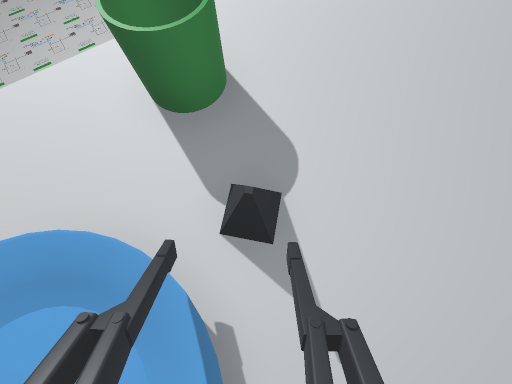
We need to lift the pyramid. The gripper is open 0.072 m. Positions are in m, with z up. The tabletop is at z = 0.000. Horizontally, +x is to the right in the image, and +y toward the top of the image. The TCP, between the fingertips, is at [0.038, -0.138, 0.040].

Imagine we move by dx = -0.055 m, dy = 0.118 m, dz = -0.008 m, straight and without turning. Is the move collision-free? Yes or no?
No

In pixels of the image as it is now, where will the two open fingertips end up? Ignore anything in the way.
[129, 106] and [214, 107]

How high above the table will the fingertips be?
0.032 m

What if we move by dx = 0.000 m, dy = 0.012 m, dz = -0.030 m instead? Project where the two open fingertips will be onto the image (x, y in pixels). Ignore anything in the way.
[190, 235] and [281, 237]

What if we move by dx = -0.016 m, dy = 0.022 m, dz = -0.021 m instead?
[167, 220] and [261, 222]

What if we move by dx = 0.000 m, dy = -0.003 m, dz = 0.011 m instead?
[169, 252] and [289, 255]

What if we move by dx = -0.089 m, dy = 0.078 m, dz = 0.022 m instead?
[44, 126] and [151, 128]

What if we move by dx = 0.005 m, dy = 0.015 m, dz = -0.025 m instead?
[195, 231] and [288, 233]

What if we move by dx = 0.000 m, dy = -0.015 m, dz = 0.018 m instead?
[162, 273] and [292, 275]
